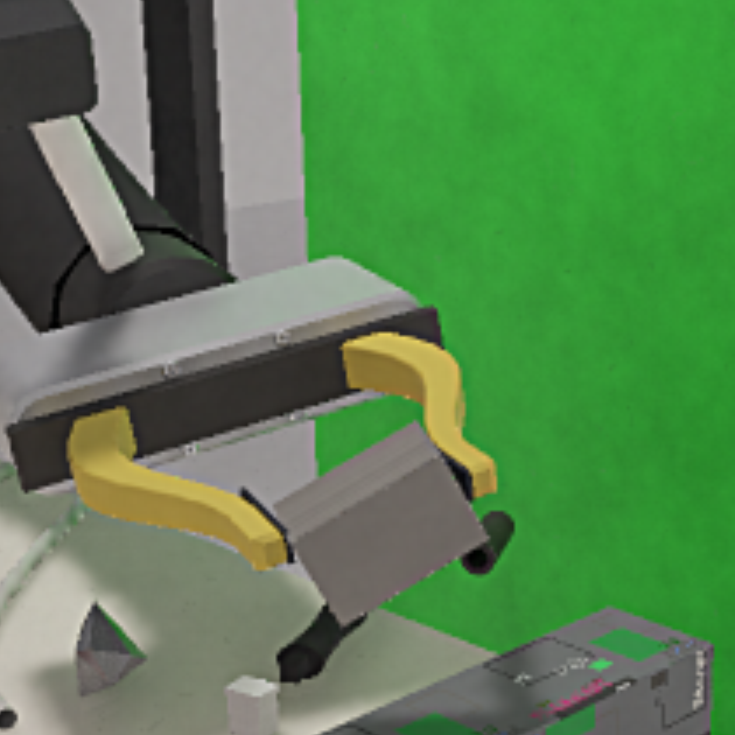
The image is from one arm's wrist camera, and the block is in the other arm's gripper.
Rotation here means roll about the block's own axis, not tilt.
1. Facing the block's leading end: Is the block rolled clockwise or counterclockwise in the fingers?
Counterclockwise
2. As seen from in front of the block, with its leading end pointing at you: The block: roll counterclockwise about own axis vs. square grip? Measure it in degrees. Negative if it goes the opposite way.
18.1
